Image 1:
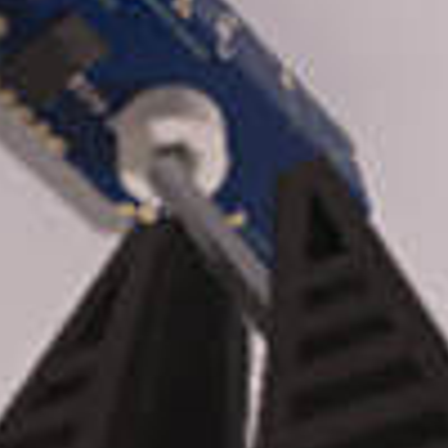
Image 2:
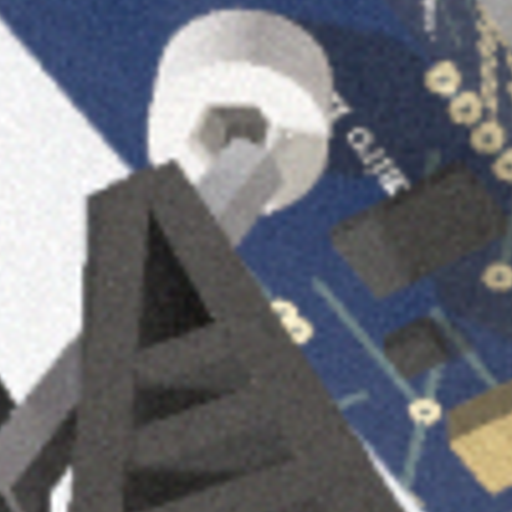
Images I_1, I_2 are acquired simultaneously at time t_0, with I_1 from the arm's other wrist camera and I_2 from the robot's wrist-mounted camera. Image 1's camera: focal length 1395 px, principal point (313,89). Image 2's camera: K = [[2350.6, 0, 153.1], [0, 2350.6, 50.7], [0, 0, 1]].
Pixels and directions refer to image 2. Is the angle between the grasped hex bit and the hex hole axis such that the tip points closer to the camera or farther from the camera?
closer
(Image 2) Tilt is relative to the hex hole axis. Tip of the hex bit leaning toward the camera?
Yes
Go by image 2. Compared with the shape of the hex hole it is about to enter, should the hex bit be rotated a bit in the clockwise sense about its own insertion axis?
No
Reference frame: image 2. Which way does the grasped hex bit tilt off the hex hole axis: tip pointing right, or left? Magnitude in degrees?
19.7° right
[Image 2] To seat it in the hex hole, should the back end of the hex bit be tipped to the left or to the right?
right
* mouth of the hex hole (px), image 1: (172,163)
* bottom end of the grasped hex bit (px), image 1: (163,172)
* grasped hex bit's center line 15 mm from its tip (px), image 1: (222,250)
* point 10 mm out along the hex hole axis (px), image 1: (175,221)
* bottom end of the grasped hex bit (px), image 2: (251,166)
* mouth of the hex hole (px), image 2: (237,140)
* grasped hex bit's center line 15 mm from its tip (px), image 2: (139,312)
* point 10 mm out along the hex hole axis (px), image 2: (224,238)
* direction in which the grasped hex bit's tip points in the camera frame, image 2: [0.44, -0.49, 0.75]
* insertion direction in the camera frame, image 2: [0.11, -0.52, 0.85]
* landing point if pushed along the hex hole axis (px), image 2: (254,147)
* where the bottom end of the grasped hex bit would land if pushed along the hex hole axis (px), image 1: (162,161)
